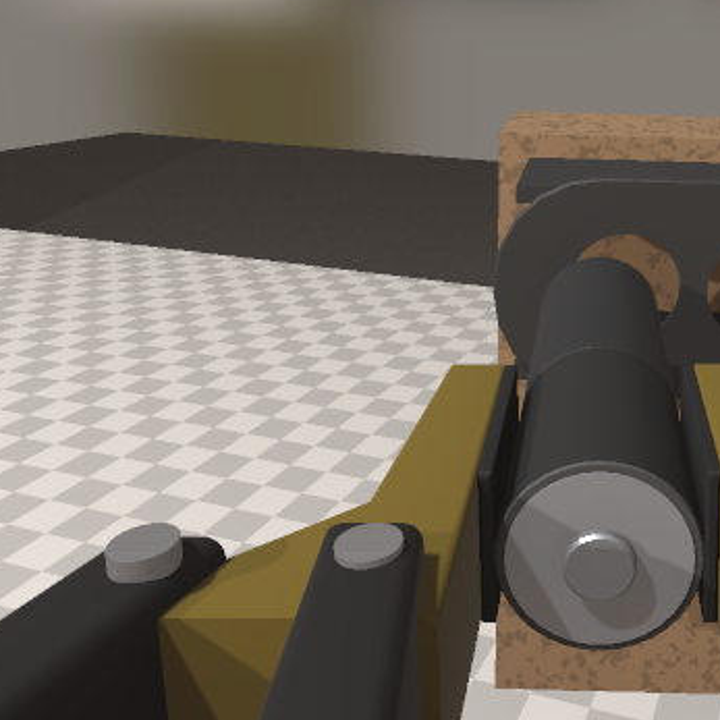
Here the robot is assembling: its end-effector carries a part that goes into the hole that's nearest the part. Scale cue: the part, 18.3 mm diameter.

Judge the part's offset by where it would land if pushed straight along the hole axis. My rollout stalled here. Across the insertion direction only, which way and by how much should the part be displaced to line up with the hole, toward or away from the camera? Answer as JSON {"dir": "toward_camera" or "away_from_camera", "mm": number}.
{"dir": "toward_camera", "mm": 0.9}
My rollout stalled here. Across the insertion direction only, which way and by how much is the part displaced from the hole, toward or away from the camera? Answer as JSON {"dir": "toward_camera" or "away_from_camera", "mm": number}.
{"dir": "away_from_camera", "mm": 0.9}
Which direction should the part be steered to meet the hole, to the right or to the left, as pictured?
It should be steered to the right.
